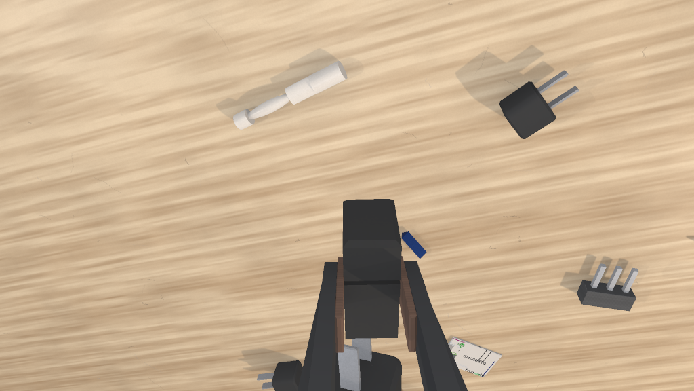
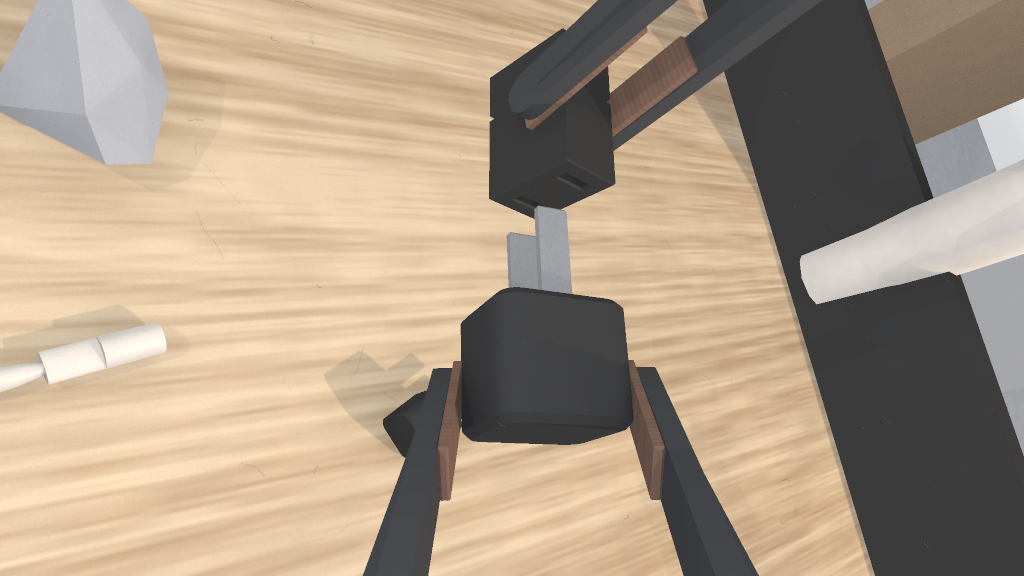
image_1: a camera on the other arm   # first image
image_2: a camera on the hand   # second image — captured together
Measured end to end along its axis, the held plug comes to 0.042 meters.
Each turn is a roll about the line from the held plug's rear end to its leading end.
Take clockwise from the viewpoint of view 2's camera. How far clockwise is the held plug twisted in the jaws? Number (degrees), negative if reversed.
26
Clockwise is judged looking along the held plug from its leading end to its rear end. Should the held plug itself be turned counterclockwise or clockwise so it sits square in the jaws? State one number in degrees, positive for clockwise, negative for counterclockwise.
26
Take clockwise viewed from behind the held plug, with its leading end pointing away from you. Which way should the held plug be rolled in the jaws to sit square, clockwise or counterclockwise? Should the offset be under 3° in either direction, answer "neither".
Counterclockwise
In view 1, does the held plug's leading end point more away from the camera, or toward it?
Toward
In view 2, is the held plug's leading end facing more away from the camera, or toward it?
Away
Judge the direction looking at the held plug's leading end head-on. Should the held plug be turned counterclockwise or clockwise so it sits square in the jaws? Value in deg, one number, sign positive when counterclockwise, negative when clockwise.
-26
